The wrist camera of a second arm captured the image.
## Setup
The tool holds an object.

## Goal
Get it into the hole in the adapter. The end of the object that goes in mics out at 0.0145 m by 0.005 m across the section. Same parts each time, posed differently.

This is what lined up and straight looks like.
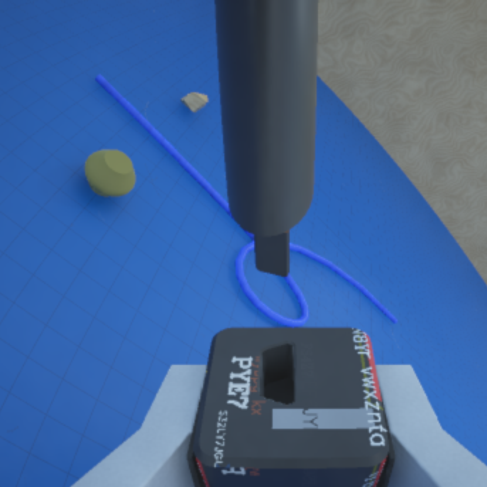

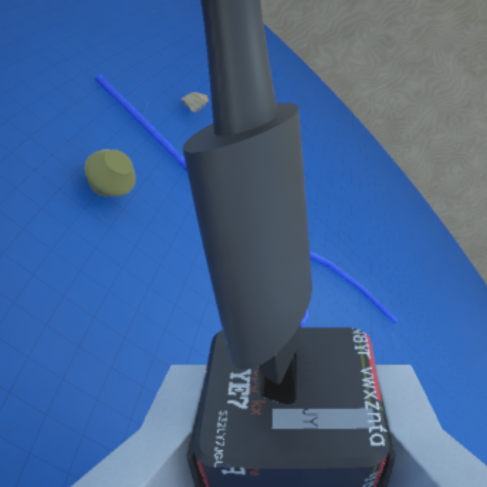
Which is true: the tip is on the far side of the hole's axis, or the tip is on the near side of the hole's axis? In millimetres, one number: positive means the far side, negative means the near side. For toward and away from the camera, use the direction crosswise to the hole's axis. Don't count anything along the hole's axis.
1.8

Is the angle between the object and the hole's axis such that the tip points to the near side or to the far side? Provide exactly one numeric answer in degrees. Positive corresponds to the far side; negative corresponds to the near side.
-3
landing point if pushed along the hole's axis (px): (280,364)
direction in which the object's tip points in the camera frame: [0.09, 0.75, 0.65]

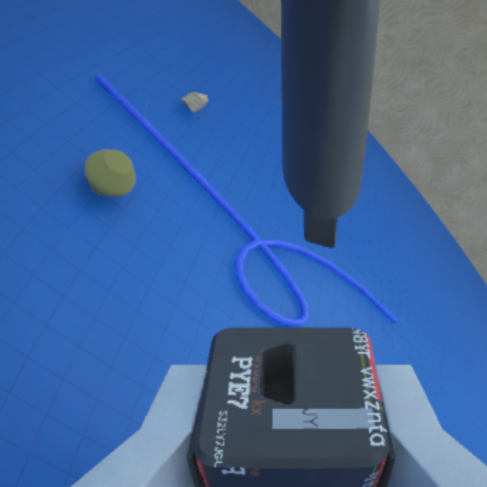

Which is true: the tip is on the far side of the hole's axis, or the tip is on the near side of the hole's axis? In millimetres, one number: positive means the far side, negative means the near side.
8.0

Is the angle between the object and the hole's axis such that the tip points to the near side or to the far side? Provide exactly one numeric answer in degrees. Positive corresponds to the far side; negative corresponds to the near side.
8
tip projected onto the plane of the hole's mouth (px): (312,343)
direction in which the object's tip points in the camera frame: [0.00, 0.62, 0.79]

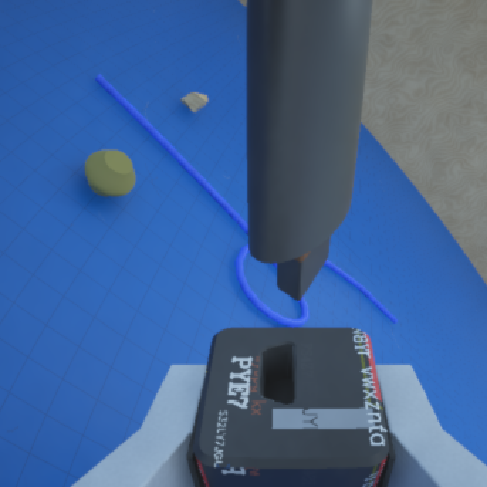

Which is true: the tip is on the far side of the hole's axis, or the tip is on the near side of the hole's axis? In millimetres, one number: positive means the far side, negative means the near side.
2.1

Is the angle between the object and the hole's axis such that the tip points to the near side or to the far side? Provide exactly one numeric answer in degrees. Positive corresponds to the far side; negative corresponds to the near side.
0
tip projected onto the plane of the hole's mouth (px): (299,362)
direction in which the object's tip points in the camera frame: [-0.04, 0.72, 0.70]

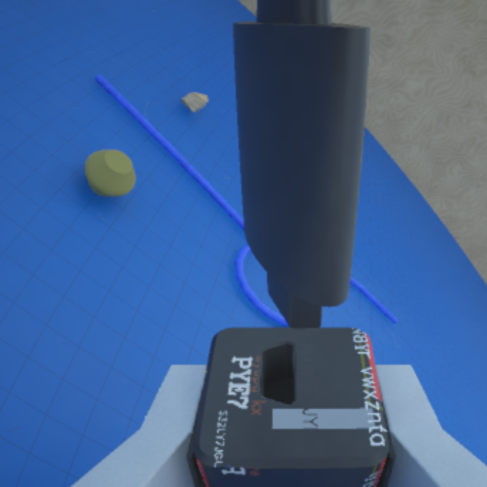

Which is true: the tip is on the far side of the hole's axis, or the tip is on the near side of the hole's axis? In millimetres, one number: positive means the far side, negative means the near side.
0.5

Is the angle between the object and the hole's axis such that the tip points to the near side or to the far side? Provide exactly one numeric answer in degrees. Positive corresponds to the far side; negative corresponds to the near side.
0
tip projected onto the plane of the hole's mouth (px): (291,368)
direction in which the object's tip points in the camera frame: [0.00, 0.72, 0.70]
